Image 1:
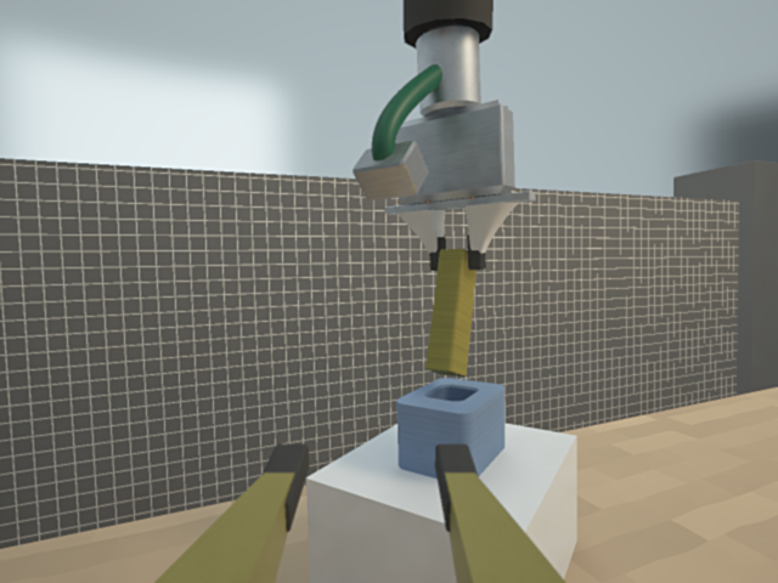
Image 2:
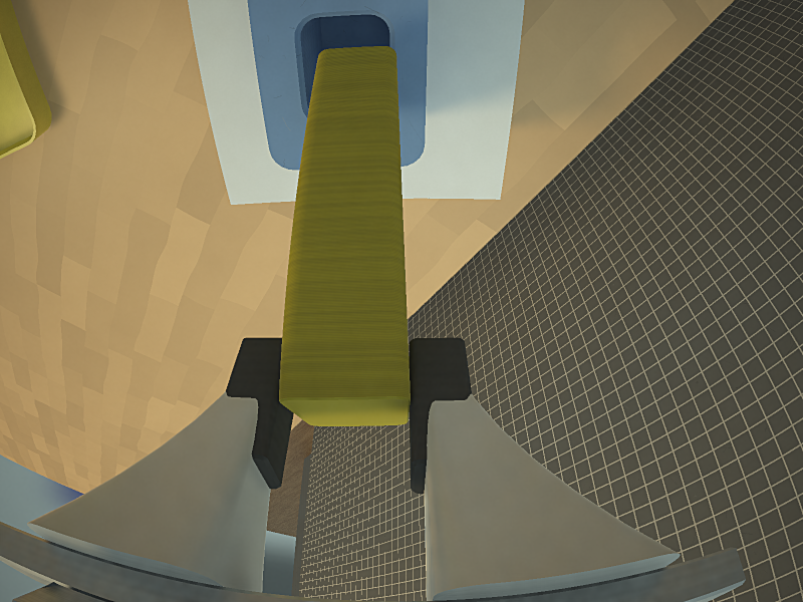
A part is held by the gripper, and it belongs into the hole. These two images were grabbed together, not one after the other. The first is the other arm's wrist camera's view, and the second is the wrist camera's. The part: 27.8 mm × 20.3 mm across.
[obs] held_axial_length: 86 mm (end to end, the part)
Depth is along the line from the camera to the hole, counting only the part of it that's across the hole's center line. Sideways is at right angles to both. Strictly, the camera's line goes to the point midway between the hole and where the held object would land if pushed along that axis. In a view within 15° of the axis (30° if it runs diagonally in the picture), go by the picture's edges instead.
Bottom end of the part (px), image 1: (446, 373)
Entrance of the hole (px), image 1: (451, 392)
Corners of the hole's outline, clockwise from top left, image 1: (422, 396), (444, 384), (479, 388), (459, 401)
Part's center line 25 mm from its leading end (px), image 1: (450, 337)
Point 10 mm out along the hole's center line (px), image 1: (451, 377)
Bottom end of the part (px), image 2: (359, 87)
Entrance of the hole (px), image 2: (345, 70)
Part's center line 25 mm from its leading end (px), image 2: (356, 150)
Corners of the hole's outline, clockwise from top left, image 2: (297, 19), (389, 14), (390, 119), (308, 122)
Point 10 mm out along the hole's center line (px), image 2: (342, 79)
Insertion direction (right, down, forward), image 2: [-0.02, -0.71, 0.70]
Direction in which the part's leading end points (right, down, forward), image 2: [-0.04, -0.91, 0.41]
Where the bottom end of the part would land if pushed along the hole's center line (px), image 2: (363, 76)
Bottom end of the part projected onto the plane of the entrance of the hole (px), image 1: (446, 390)
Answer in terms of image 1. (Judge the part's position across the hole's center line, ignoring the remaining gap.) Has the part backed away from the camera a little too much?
Yes
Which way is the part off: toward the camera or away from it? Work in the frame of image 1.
Away from the camera, 4.1 mm.
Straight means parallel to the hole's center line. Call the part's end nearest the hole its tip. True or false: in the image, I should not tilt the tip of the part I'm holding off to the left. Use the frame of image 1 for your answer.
True
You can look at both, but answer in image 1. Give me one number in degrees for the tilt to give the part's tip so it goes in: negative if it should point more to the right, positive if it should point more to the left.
-7°
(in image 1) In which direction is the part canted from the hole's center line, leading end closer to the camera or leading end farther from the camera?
Closer
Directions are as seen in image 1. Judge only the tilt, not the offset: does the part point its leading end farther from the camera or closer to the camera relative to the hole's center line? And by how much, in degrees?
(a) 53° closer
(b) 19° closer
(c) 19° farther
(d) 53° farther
b
